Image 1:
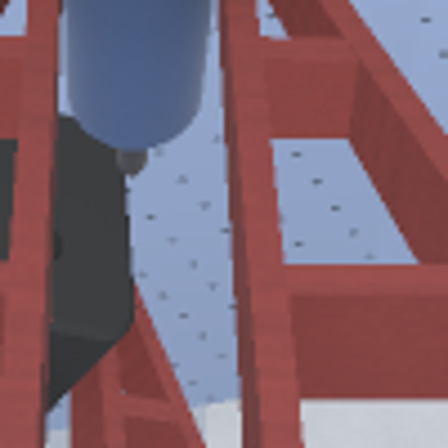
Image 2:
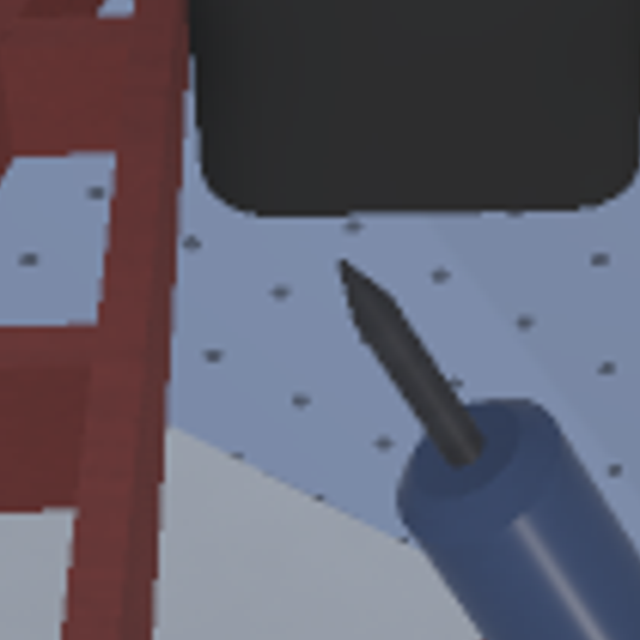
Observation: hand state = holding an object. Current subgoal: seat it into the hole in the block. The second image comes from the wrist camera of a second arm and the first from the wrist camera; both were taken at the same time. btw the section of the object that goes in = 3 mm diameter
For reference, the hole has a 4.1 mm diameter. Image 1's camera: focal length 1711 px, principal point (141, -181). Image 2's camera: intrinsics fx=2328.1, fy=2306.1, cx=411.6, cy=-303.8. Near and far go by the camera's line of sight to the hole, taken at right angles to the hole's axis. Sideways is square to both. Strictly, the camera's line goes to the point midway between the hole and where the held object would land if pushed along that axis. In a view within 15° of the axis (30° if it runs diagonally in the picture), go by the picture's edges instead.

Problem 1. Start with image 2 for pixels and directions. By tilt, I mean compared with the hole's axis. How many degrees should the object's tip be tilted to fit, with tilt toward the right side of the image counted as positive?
25.7°
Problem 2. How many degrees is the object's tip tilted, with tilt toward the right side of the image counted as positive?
-25.7°
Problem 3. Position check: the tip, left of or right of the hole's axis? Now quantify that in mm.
2.7 mm left
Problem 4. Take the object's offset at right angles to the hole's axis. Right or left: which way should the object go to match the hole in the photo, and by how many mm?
Right, 2.7 mm
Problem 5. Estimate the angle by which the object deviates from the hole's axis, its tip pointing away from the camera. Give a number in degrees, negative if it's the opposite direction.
10.6
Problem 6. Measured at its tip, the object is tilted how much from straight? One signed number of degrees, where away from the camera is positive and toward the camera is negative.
+10.6°
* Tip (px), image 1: (131, 177)
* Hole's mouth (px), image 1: (45, 242)
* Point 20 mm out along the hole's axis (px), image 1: (133, 138)
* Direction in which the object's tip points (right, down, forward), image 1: [-0.02, 0.57, 0.82]
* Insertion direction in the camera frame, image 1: [-0.45, 0.64, 0.62]
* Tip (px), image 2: (340, 260)
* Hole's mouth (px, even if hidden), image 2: (381, 101)
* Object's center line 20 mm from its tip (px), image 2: (479, 471)
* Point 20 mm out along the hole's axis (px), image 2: (385, 318)
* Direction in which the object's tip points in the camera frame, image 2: [-0.44, -0.80, -0.41]
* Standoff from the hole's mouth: 14.1 mm
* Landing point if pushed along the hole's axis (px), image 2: (334, 104)
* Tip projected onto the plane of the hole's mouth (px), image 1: (69, 248)
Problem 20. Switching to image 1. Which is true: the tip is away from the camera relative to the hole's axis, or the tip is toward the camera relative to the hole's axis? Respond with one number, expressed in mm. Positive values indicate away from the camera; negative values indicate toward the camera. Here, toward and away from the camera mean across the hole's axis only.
1.6
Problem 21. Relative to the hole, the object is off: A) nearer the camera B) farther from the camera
B
